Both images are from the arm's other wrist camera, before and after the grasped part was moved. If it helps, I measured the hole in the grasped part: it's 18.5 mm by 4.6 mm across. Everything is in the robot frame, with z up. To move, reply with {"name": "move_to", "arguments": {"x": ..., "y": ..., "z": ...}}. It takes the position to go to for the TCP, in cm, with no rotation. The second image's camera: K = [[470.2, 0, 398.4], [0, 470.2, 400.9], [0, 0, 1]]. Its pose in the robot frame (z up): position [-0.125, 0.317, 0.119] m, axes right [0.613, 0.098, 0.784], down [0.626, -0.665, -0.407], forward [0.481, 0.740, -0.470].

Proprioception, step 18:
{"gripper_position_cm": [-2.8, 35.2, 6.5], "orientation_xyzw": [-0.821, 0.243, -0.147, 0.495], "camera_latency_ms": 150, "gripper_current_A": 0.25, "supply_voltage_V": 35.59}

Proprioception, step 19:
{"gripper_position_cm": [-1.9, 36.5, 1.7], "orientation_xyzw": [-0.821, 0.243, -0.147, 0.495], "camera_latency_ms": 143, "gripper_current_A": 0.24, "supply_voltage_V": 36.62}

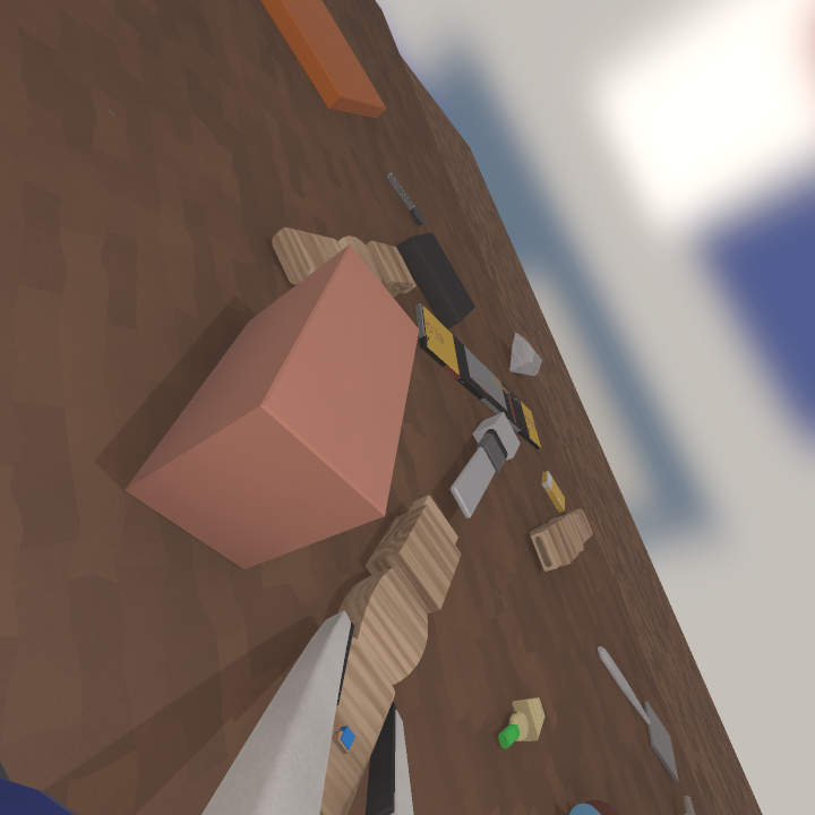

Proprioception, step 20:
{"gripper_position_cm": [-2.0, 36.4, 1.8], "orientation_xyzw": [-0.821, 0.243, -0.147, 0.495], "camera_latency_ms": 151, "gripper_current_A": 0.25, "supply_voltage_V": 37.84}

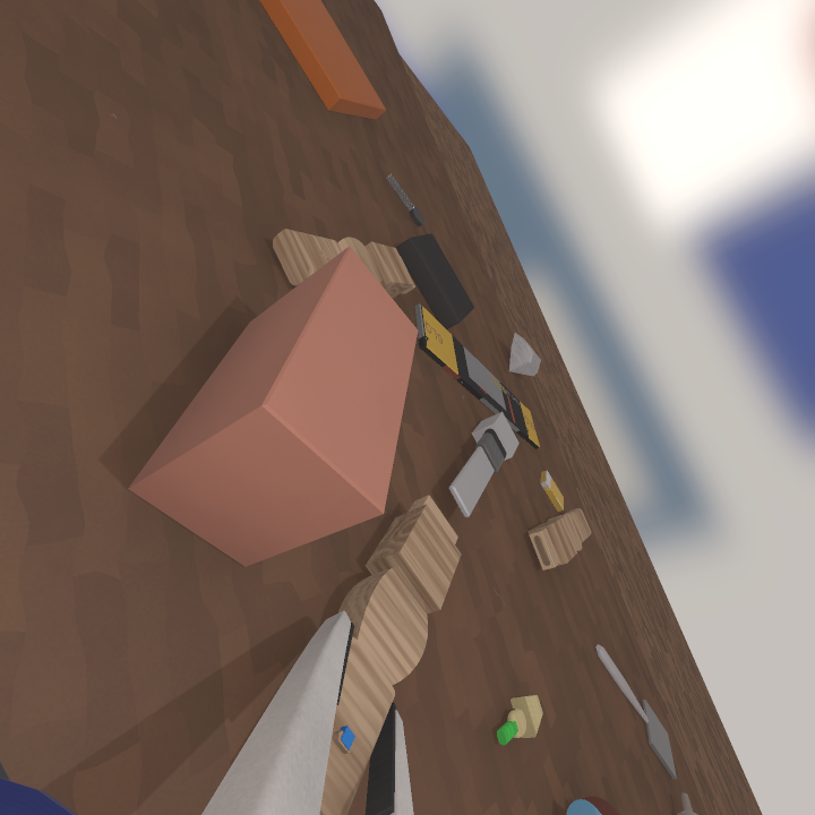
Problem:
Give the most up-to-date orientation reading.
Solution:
[-0.821, 0.243, -0.147, 0.495]
